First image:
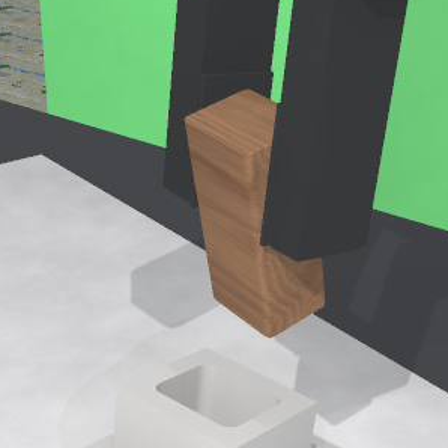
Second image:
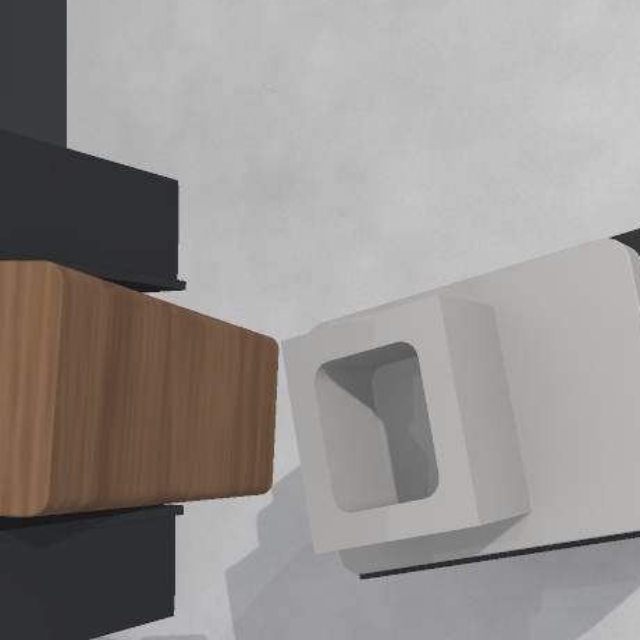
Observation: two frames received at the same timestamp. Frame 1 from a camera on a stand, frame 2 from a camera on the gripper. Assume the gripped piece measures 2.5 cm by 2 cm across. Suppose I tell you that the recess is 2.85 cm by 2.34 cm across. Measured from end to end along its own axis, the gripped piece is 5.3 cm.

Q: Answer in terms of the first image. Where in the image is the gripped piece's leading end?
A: [268, 300]
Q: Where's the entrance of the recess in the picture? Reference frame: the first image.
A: [218, 394]
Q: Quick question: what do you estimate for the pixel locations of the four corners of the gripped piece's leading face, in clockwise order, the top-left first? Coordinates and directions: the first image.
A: [210, 296], [267, 263], [328, 304], [269, 340]
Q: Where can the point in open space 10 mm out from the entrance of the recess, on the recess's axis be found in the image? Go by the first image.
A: [222, 361]
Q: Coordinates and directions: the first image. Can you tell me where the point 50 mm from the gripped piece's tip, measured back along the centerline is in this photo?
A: [248, 132]
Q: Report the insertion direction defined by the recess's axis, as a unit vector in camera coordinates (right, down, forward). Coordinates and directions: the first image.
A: [-0.12, 0.90, 0.41]
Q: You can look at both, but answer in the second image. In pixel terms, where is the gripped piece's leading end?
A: [215, 414]
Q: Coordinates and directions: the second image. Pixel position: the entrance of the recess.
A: [374, 428]
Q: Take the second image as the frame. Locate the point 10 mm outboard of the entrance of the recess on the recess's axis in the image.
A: [339, 429]
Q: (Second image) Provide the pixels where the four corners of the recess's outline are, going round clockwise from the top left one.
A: [311, 366], [414, 337], [442, 495], [336, 515]
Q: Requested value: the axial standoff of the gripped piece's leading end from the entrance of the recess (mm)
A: 26.9 mm
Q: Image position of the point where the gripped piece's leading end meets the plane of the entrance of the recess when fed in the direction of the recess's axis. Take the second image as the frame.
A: [324, 412]
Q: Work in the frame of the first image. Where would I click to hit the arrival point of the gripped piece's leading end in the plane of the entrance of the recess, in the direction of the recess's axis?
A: [257, 389]
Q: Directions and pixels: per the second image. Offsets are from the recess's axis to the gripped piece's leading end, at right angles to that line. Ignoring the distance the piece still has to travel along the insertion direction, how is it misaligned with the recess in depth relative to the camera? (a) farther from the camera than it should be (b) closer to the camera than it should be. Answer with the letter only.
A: a
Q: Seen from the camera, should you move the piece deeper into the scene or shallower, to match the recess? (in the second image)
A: Shallower
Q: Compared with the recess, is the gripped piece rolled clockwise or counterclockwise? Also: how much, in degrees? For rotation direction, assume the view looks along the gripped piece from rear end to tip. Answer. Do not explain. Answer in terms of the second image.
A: Clockwise, 12 deg
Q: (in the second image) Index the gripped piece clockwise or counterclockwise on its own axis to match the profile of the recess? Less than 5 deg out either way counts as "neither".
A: Counterclockwise
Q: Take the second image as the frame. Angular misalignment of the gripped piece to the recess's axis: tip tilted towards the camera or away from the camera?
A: Away
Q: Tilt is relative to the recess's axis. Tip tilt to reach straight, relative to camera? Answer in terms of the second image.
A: 19° toward the camera.
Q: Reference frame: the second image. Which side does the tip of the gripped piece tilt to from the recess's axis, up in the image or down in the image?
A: Down
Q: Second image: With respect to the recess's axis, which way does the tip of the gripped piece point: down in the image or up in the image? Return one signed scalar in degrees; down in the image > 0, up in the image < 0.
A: 3
